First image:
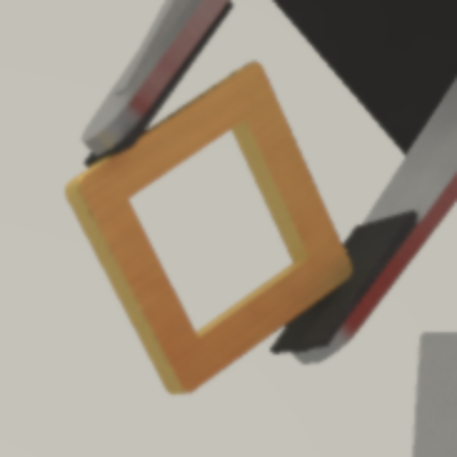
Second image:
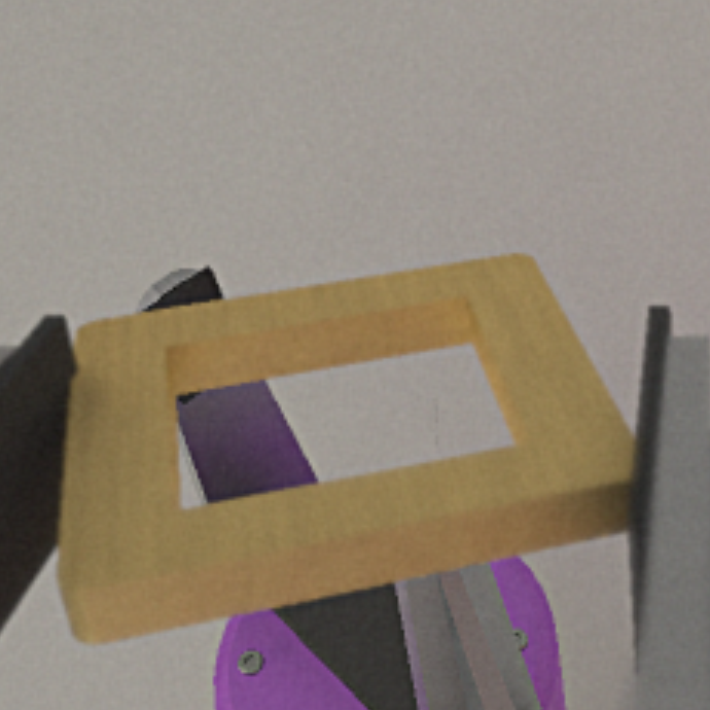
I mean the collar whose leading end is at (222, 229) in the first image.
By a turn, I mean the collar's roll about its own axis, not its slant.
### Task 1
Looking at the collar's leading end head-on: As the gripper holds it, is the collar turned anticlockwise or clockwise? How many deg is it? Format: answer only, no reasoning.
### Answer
clockwise, 19°

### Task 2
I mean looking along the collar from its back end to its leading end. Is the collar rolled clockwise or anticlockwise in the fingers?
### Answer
anticlockwise

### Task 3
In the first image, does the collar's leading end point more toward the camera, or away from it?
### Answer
toward

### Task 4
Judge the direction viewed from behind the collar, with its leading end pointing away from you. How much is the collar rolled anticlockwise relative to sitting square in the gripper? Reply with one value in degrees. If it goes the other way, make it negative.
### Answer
+19
